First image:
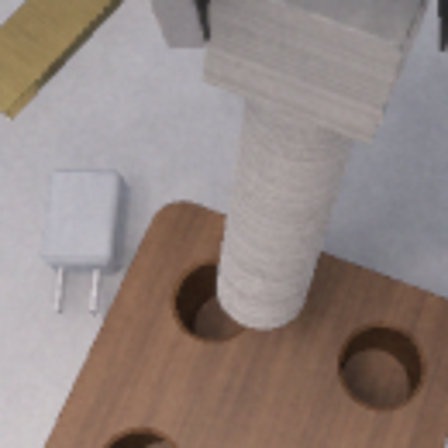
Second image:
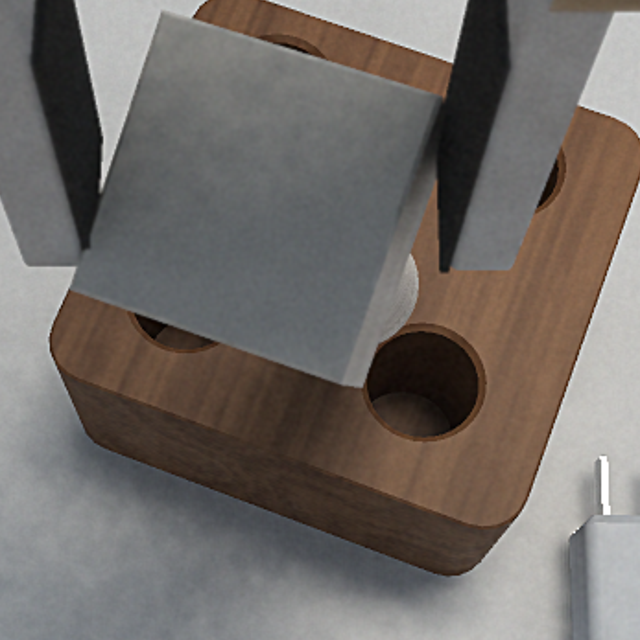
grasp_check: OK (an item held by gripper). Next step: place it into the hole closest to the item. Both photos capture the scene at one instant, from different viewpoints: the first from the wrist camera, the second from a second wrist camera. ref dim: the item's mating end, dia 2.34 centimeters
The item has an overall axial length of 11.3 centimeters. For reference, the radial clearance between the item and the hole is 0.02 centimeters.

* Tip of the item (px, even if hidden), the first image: (260, 292)
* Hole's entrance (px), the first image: (214, 299)
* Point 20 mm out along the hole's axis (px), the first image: (206, 284)
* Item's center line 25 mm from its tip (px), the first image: (272, 240)
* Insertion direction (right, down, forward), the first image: [0.01, 0.35, 0.94]
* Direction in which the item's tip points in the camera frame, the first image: [-0.16, 0.60, 0.79]
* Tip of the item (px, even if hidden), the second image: (356, 286)
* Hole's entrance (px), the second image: (423, 381)
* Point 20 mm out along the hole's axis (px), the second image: (434, 350)
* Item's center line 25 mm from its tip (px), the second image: (341, 273)
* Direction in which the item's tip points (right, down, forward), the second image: [0.18, -0.03, 0.98]
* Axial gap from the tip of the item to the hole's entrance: 38.3 mm
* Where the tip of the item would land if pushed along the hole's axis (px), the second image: (344, 354)
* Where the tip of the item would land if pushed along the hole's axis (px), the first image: (268, 320)

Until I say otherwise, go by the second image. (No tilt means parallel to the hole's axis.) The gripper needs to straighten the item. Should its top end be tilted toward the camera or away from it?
away

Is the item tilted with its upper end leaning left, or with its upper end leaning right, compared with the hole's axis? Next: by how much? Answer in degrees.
5° left

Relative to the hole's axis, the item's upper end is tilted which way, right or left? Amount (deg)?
5° left

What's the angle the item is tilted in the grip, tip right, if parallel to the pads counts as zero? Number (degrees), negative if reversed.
9

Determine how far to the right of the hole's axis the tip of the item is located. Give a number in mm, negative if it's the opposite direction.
-17.7

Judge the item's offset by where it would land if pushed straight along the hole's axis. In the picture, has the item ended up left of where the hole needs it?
Yes

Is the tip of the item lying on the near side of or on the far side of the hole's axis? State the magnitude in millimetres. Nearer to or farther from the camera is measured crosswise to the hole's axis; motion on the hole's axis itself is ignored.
1.6 mm to the far side

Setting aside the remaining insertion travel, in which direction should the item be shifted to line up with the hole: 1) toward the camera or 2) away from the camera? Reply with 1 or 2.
1
